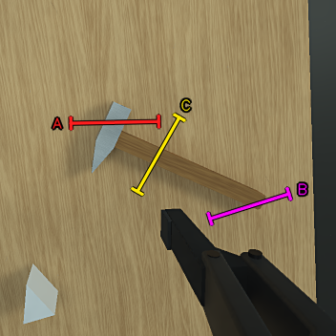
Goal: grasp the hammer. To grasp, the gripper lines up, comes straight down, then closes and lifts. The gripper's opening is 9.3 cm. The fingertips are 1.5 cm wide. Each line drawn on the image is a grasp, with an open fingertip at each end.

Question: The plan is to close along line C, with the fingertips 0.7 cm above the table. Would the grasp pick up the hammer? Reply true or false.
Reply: true
